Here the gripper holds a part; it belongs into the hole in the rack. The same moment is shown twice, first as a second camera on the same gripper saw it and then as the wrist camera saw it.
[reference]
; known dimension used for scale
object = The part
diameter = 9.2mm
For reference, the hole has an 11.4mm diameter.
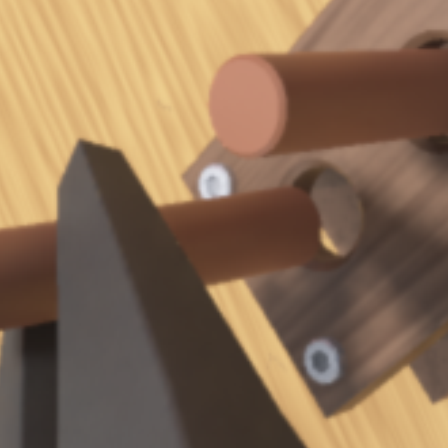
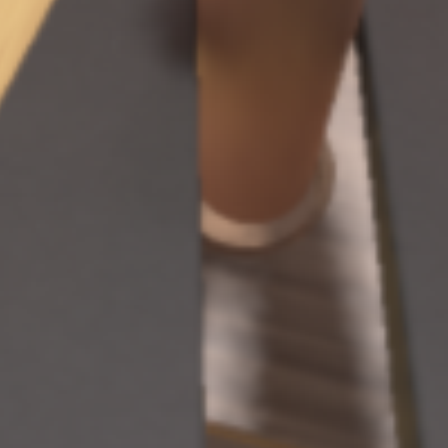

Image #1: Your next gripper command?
It's lined up and straight, so guide it straight in.
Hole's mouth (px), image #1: [317, 215]
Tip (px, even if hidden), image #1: [293, 226]
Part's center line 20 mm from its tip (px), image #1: [169, 249]
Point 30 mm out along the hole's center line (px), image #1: [132, 249]
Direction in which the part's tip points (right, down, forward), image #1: [0.80, -0.09, 0.60]
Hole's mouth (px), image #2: [248, 171]
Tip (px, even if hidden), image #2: [251, 165]
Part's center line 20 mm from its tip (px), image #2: [264, 87]
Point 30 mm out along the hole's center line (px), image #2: [267, 53]
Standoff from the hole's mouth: 5.5 mm
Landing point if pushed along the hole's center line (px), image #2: [248, 182]
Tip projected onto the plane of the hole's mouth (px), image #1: [322, 220]
